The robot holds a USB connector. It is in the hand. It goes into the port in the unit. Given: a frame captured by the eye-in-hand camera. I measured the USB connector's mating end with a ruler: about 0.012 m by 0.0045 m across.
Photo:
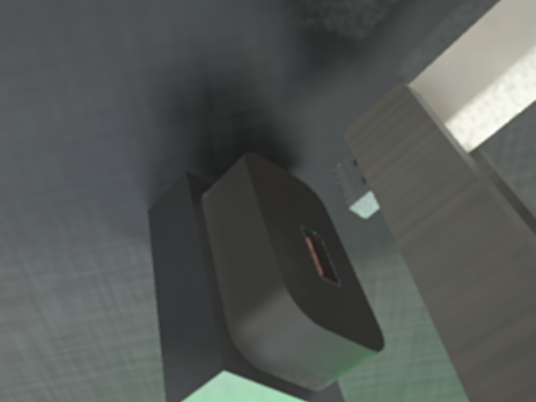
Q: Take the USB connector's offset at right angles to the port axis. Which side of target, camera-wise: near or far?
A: Far.

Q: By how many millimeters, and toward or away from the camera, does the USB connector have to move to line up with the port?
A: 5 mm toward the camera.

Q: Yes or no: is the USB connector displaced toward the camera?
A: No

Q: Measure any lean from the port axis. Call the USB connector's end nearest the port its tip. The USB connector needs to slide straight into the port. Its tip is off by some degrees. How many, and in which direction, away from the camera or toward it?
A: 1.9 degrees, away from the camera.

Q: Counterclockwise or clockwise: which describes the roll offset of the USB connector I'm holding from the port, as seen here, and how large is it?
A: Clockwise, 3.7°.

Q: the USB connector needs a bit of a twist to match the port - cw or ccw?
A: ccw

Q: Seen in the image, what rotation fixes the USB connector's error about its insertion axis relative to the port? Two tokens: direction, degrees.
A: anticlockwise 3.7

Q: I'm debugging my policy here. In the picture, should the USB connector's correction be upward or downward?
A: Downward
